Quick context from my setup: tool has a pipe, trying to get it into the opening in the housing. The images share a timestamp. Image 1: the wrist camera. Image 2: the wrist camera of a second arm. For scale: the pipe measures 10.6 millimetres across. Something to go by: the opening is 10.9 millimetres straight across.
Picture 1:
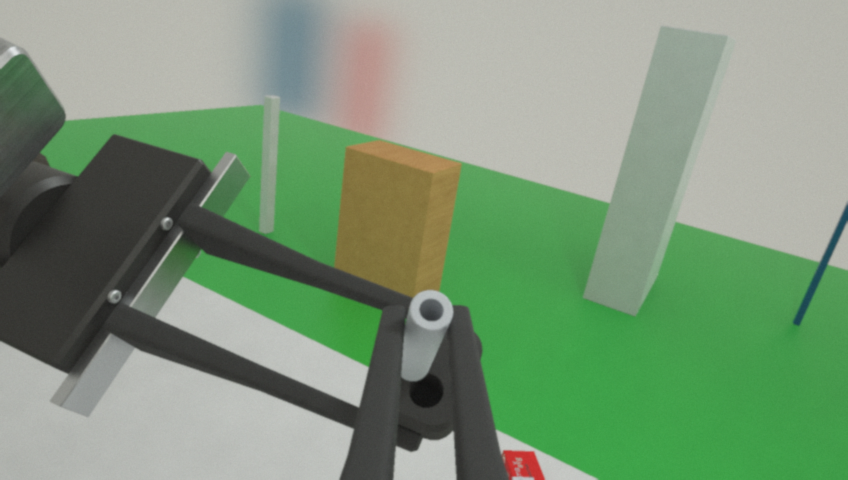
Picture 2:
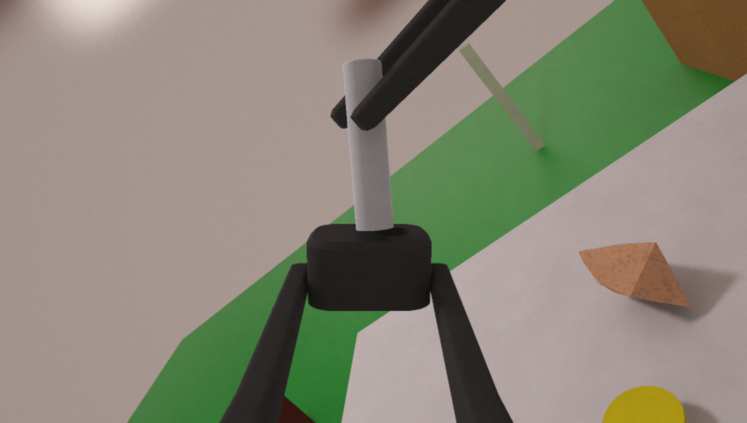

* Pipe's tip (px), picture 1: (412, 364)
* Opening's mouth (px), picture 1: (426, 390)
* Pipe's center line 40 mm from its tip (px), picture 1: (428, 318)
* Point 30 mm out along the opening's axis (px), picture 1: (425, 364)
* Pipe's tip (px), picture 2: (374, 228)
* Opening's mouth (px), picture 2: (392, 231)
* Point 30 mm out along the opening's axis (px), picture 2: (393, 128)
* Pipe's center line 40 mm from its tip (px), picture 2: (363, 83)
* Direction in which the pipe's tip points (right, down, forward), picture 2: [0.08, 0.99, 0.10]
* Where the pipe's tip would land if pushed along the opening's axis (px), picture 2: (374, 237)
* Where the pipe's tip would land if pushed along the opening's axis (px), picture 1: (412, 366)

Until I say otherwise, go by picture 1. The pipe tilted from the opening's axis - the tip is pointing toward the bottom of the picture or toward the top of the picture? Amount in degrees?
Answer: Down, 2°

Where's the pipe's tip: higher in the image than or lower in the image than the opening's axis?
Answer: Higher

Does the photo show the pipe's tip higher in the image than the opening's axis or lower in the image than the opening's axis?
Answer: Higher

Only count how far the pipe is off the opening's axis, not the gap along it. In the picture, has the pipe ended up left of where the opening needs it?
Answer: Yes

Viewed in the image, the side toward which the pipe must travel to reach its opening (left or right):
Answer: Right

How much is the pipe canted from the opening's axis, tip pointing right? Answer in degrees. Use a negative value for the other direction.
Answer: -8

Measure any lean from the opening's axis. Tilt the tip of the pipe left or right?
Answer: Right

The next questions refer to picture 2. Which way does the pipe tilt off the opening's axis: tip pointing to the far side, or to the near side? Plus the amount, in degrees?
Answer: Near side, 6°

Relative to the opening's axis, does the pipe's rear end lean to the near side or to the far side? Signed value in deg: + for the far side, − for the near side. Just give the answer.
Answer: 6
